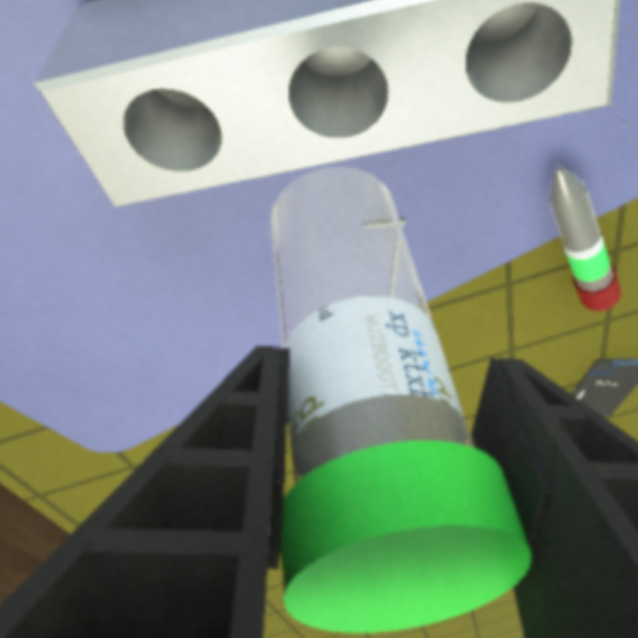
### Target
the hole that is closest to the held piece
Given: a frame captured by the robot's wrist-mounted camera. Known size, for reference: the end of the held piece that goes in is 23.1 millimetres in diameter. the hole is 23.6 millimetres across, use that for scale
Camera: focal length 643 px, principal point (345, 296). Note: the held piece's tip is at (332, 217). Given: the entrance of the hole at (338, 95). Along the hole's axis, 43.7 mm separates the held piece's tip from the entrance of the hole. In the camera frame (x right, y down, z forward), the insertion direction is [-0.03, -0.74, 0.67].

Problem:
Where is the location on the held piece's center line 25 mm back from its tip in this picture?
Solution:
(352, 312)
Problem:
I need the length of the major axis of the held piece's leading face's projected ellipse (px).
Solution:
112
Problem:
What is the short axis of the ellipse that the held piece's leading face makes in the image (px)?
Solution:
89
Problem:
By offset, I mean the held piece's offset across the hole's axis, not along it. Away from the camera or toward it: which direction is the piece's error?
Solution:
Toward the camera.
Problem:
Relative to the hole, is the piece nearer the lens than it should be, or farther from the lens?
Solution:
Nearer
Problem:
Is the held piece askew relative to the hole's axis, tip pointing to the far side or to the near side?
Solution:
far side
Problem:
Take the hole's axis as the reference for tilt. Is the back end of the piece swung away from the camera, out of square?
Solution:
No
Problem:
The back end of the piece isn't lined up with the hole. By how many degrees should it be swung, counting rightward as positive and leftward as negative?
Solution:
-7°
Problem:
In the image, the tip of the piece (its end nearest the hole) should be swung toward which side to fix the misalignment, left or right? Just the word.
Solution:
right
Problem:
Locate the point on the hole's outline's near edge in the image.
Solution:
(337, 47)
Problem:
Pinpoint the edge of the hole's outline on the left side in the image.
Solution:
(287, 96)
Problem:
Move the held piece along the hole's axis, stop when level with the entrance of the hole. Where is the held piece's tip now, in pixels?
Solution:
(330, 92)
